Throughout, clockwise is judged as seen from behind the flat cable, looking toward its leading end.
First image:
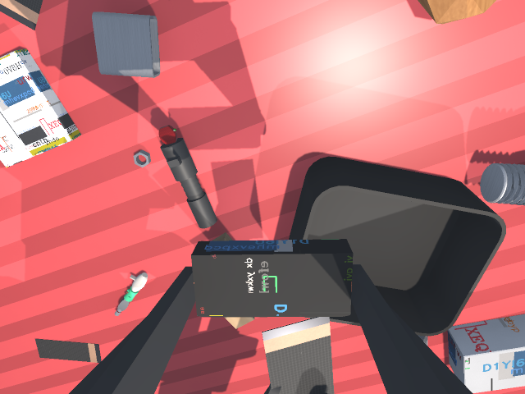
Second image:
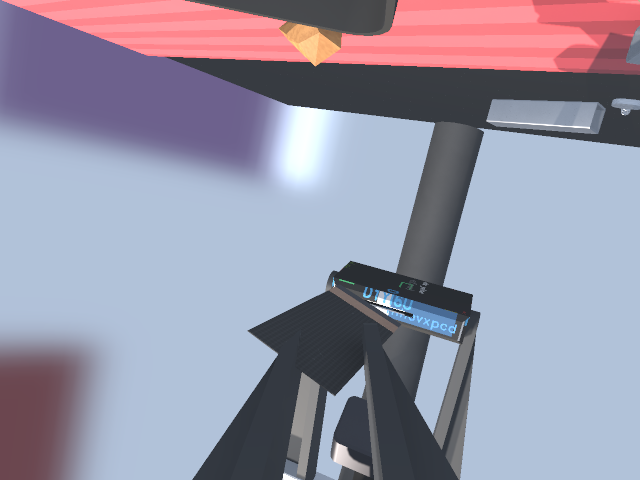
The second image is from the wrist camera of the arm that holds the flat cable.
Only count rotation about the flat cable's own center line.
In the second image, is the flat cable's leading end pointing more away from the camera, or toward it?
away
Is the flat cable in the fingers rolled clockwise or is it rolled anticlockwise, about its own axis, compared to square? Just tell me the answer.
clockwise
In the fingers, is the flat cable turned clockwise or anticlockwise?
clockwise
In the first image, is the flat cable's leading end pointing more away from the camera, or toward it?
toward
